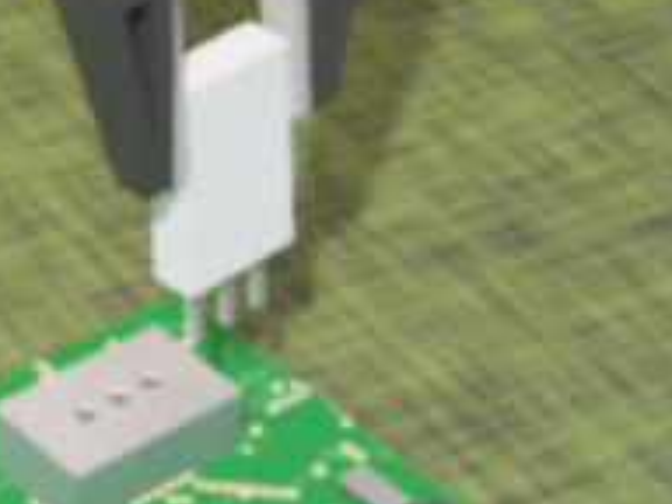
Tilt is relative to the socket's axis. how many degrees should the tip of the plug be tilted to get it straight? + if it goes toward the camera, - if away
-2°
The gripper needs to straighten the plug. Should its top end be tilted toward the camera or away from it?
toward
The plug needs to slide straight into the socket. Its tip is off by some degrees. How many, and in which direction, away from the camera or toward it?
2 degrees, toward the camera.
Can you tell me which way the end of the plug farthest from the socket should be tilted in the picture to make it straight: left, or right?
Right
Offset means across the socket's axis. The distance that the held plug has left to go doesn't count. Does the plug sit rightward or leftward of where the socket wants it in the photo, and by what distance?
Rightward, 12.3 mm
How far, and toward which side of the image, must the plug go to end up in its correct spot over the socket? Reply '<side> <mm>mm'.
left 12.3mm
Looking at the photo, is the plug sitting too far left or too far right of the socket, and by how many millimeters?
Too far right, 12.3 mm
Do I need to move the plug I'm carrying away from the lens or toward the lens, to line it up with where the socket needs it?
I need to move it toward the lens.
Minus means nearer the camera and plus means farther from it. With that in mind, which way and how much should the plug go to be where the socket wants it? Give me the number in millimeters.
-5.6 mm
